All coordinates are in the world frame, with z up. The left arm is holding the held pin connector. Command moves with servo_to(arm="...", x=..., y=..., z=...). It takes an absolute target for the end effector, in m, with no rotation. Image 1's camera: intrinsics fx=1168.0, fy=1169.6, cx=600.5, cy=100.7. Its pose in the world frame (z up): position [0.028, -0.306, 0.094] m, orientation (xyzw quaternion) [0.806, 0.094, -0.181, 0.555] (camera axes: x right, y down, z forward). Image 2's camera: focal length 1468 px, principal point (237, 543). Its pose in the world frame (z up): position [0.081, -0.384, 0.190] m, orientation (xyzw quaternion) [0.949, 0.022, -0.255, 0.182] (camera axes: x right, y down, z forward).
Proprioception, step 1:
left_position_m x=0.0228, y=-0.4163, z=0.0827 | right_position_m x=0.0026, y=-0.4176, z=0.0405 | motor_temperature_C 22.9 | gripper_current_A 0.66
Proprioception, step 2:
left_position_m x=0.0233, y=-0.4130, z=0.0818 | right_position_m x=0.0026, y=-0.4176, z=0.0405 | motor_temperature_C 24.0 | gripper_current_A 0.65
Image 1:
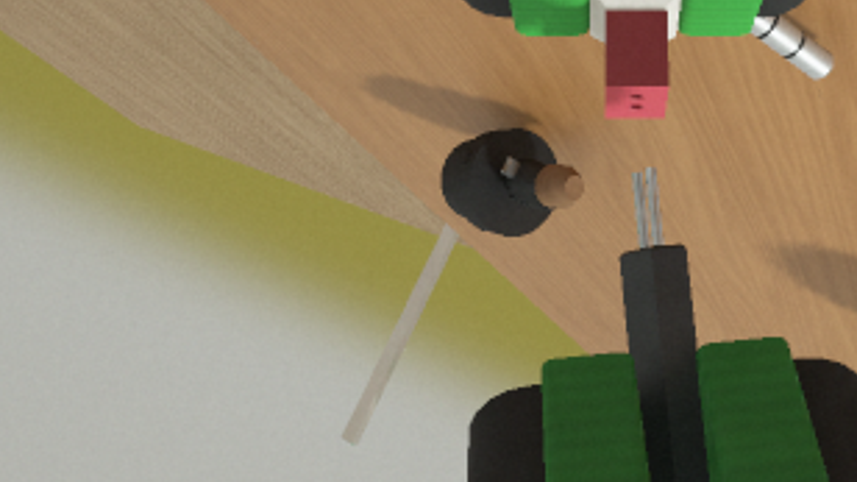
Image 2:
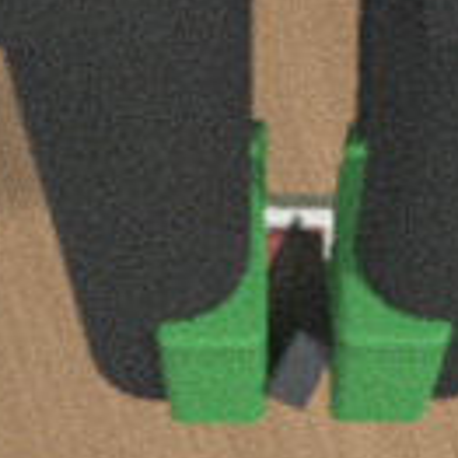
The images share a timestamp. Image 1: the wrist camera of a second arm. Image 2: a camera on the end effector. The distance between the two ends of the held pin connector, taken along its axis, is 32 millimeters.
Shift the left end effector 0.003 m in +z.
servo_to(arm="left", x=0.0233, y=-0.4130, z=0.0848)
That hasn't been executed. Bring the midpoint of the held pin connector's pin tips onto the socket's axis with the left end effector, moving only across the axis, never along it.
servo_to(arm="left", x=0.0226, y=-0.4196, z=0.0821)
